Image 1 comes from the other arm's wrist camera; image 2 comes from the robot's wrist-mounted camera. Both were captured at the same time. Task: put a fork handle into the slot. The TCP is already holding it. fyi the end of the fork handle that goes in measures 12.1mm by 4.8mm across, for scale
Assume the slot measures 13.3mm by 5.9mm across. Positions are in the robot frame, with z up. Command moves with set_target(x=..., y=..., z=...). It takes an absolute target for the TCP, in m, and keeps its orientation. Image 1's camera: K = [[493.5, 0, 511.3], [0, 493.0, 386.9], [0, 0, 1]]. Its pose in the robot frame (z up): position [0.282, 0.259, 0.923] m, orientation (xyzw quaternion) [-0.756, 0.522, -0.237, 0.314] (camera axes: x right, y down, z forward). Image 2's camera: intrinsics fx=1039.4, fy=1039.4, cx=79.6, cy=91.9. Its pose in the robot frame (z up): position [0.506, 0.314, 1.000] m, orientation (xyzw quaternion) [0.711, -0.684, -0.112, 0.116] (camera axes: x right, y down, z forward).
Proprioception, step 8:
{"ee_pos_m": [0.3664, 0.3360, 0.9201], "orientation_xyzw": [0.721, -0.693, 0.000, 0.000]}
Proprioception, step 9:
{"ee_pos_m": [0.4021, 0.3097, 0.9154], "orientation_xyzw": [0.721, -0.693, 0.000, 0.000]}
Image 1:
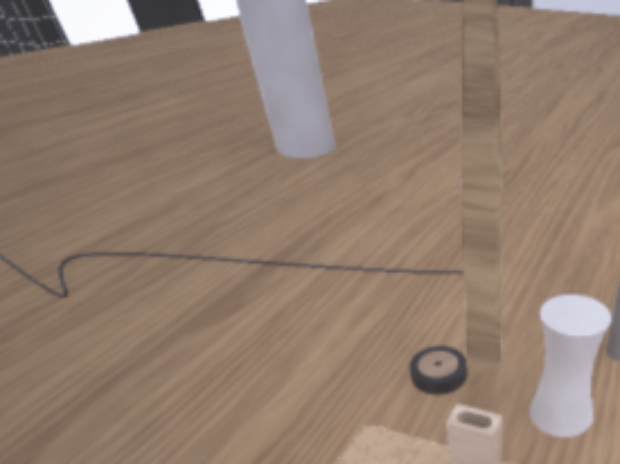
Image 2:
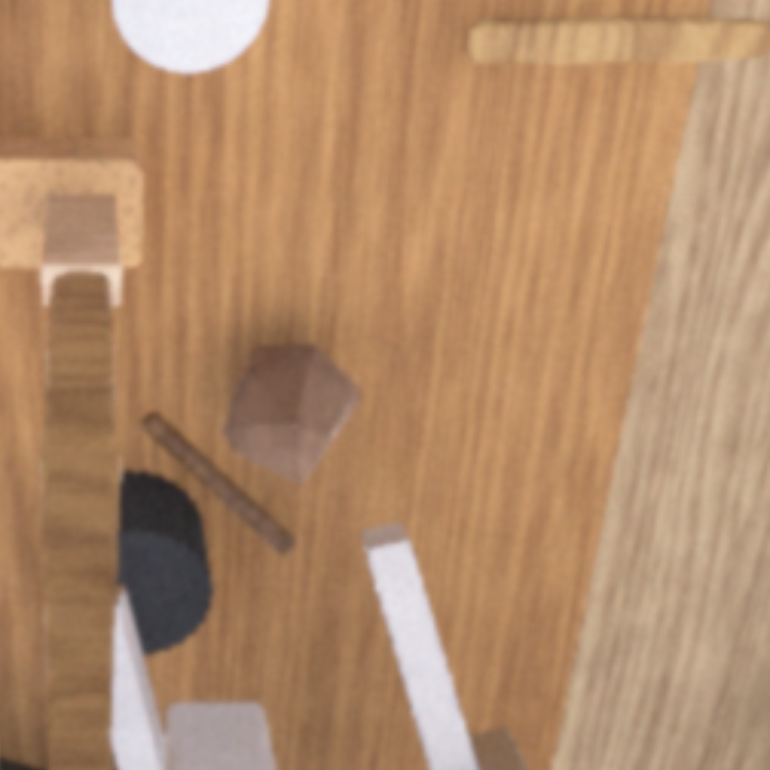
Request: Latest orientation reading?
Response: [0.721, -0.693, 0.000, 0.000]

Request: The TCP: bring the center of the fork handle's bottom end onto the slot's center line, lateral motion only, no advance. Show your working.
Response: Now at [0.4021, 0.3097, 0.9154]
Move by [-0.0109, -0.0007, 0.0000]
x: 0.4021 - 0.0109 = 0.3912
y: 0.3097 - 0.0007 = 0.3090
z: 0.9154 + 0.0000 = 0.9154
So: set_target(x=0.3912, y=0.3090, z=0.9154)

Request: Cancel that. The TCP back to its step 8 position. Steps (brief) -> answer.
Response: Now at [0.4021, 0.3097, 0.9154]
Move by [-0.0357, 0.0263, 0.0047]
x: 0.4021 - 0.0357 = 0.3664
y: 0.3097 + 0.0263 = 0.3360
z: 0.9154 + 0.0047 = 0.9201
So: set_target(x=0.3664, y=0.3360, z=0.9201)
